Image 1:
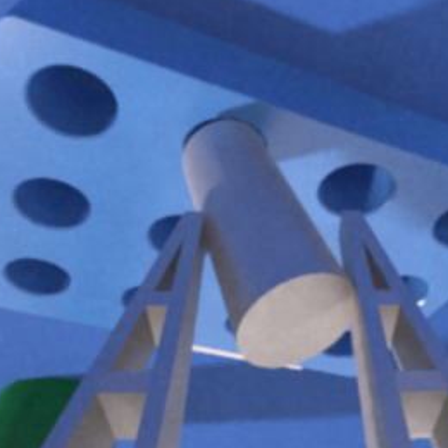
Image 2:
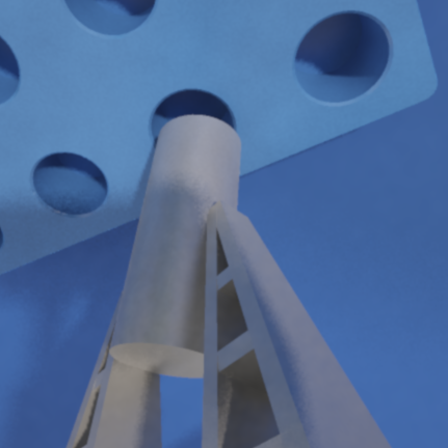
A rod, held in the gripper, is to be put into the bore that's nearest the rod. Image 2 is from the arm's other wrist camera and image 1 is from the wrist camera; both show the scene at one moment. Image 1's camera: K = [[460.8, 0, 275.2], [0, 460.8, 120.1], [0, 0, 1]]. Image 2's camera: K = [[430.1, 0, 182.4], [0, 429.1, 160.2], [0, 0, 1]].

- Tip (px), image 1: (223, 156)
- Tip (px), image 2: (199, 144)
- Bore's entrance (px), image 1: (225, 151)
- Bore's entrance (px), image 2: (192, 130)
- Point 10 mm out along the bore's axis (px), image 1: (222, 178)
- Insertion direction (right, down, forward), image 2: [0.05, -0.51, 0.86]

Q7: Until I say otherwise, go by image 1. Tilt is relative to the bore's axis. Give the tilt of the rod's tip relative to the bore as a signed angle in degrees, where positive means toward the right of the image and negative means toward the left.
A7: -17°

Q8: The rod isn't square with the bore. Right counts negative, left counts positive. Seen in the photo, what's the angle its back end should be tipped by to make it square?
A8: 17°
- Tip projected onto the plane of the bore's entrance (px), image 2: (199, 135)
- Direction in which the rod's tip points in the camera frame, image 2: [0.13, -0.77, 0.62]
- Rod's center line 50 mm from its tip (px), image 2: (169, 349)
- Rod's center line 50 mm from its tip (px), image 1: (294, 312)

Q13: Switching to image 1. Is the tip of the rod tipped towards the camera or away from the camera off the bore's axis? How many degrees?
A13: Away, 12°

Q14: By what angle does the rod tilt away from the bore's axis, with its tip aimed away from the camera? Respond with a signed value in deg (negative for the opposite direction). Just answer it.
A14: 12
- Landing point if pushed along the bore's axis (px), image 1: (225, 144)
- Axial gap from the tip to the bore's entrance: 5 mm

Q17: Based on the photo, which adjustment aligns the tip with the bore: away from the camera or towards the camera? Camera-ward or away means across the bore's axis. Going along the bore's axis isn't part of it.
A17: Away

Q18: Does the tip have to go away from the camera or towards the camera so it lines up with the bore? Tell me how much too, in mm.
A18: Away, 3 mm
